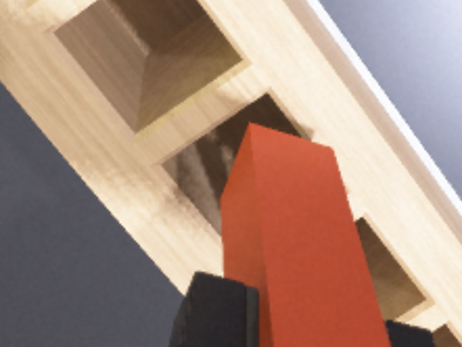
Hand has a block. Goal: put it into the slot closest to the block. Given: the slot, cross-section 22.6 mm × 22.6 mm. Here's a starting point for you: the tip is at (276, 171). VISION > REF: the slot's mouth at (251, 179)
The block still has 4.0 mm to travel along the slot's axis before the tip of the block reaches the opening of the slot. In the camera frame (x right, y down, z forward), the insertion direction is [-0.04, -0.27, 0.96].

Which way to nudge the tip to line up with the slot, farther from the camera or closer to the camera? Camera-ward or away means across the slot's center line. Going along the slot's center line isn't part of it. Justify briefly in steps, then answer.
Tip at (276, 171), slot at (251, 179)
Gap along the axis ≈ 4.0 mm
Pushed straight in, it lands at (274, 161)
Its miss has a component of 14.6 px closer to the camera
Scale that way ≈ 5.24 px/mm
Offset = 14.6 / 5.24 = 2.8 mm
Answer: Farther

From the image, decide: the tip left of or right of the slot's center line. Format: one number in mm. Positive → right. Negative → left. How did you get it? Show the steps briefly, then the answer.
Tip at (276, 171), slot at (251, 179)
Gap along the axis ≈ 4.0 mm
Pushed straight in, it lands at (274, 161)
Its miss has a component of 25.0 px right
Scale that way ≈ 5.81 px/mm
Offset = 25.0 / 5.81 = 4.3 mm
Answer: 4.3

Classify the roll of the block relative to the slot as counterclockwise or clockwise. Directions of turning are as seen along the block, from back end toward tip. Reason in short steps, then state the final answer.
Across its tip, its midline runs from (239, 160) to (312, 181)
Matched to the slot, that would run from (253, 143) to (297, 198)
So it's rolled about 35° counterclockwise
Answer: Counterclockwise

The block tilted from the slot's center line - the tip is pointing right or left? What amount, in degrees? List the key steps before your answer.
Tip at (276, 171)
50 mm back along its center line: (302, 338)
If it were straight, that would be at (305, 337)
The difference has a component of 3.8 px left
At about 8.04 px/mm, that's 3.8 / 8.04 = 0.5 mm
Its back end leans asin(0.5 / 50) = 1° that way, so its tip points right
Answer: 1° right
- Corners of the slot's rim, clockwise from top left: (159, 167), (267, 94), (342, 191), (236, 259)
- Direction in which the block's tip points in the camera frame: [-0.03, -0.27, 0.96]
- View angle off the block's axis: 25°
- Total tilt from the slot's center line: 1°
